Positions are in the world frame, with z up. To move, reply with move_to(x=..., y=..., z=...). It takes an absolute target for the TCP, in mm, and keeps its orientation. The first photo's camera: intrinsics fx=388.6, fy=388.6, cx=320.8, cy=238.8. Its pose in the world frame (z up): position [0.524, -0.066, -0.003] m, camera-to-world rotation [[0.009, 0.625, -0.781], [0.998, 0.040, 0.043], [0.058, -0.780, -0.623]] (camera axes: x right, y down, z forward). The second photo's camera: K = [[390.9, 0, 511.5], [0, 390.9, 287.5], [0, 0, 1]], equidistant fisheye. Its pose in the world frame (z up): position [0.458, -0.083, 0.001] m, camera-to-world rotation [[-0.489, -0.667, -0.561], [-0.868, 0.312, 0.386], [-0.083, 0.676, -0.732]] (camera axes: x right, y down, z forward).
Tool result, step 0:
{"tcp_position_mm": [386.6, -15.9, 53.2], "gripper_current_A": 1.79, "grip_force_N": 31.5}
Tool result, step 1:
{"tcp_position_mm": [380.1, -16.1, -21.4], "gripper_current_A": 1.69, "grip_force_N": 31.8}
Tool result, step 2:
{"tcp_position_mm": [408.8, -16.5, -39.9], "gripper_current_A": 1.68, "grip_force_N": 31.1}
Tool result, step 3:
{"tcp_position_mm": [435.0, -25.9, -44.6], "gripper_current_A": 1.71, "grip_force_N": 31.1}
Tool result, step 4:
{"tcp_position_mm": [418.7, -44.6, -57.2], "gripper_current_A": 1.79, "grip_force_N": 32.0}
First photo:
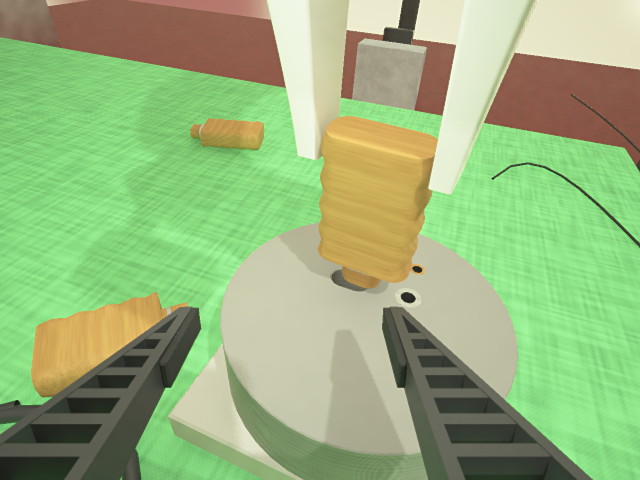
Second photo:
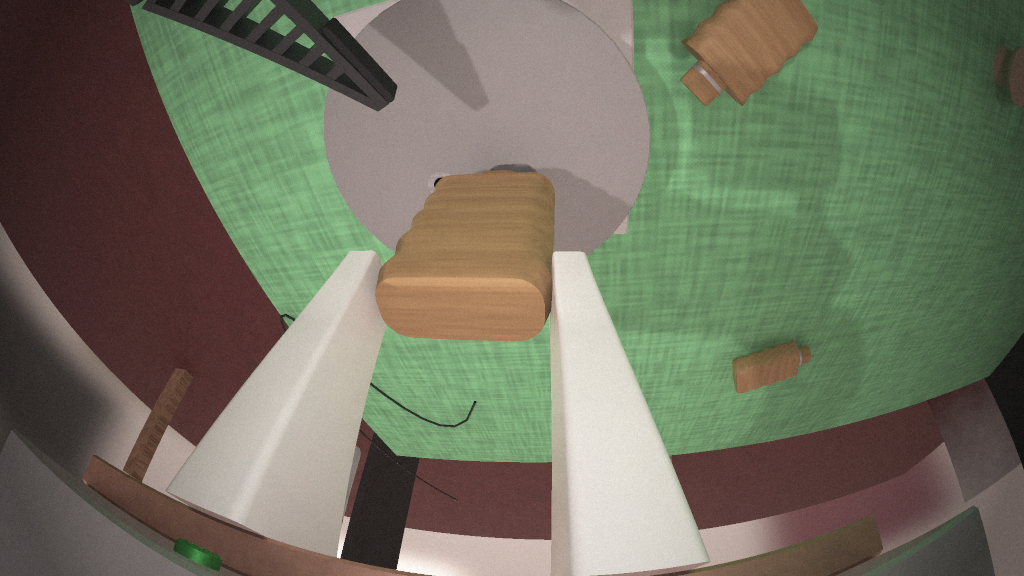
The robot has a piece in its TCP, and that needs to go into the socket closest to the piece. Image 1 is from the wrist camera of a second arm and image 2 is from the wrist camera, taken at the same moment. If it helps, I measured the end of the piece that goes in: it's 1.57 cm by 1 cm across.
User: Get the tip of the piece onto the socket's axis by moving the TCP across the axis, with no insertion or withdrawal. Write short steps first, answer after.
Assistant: Now at [418.7, -44.6, -57.2]
Move by [-1.8, -3.6, 0.0]
x: 418.7 - 1.8 = 416.9
y: -44.6 - 3.6 = -48.2
z: -57.2 + 0.0 = -57.2
=> move_to(x=416.9, y=-48.2, z=-57.2)

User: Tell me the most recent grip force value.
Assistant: 32.0 N

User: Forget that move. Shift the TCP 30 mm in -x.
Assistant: move_to(x=388.7, y=-44.6, z=-57.2)
